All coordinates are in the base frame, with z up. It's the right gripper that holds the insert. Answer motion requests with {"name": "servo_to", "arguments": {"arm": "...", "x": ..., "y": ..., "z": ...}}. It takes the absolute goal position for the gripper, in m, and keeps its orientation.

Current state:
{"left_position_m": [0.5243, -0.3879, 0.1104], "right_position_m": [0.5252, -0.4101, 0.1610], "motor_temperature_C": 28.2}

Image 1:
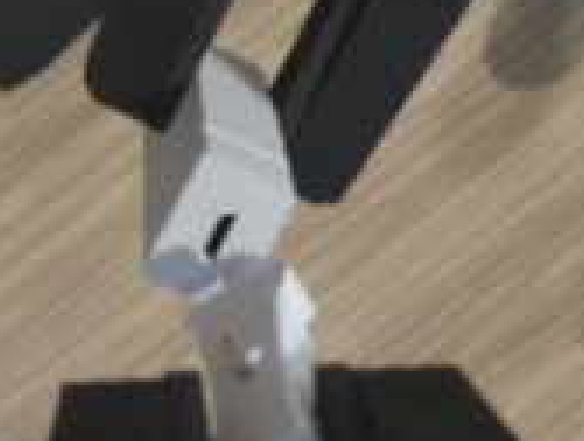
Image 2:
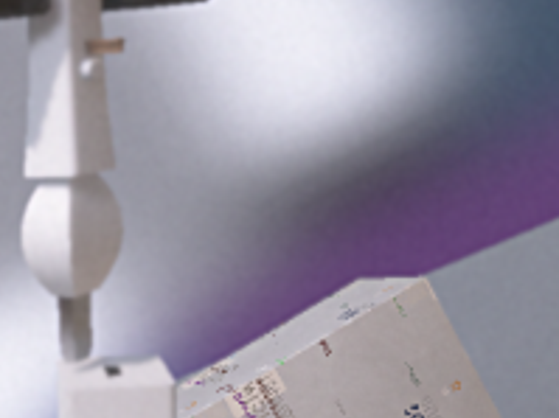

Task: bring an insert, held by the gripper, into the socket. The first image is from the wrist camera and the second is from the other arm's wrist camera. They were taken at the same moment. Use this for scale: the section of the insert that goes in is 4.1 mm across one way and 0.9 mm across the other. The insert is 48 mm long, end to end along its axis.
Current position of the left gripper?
[0.5243, -0.3879, 0.1104]
